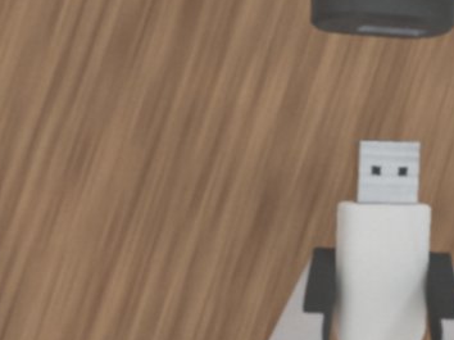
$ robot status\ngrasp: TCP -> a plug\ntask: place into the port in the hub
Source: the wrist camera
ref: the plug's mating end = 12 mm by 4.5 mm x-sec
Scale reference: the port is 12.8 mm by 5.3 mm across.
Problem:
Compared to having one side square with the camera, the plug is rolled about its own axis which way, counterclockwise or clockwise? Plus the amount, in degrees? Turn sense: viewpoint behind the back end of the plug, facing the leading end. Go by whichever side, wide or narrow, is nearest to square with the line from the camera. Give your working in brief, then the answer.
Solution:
Across its leading end, its midline runs from x=356, y=139 to x=416, y=142
Square to the camera, that would run from x=355, y=139 to x=418, y=141
So it's rolled about 19° clockwise
So: Clockwise, 19°

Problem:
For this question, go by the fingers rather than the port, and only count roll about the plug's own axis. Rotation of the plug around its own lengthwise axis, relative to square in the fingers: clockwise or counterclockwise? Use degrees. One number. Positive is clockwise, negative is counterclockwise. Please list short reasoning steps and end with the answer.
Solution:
Across its leading end, its midline runs from x=356, y=139 to x=416, y=142
Square in the fingers, that would run from x=355, y=139 to x=418, y=141
So it's rolled about 17° clockwise
So: 17

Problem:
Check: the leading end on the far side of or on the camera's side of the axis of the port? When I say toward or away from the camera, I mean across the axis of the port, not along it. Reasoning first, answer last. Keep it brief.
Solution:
Leading end at x=386, y=140, port at x=391, y=30
Gap along the axis ≈ 21.2 mm
Pushed straight in, it lands at x=391, y=27
Its miss has a component of 3.5 px towards the camera
Scale that way ≈ 0.97 px/mm
Offset = 3.5 / 0.97 = 3.6 mm
So: Camera's side
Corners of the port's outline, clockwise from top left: x=356, y=30, x=363, y=25, x=427, y=30, x=417, y=35
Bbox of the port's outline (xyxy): [356, 25, 427, 35]
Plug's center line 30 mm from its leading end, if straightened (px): x=380, y=295
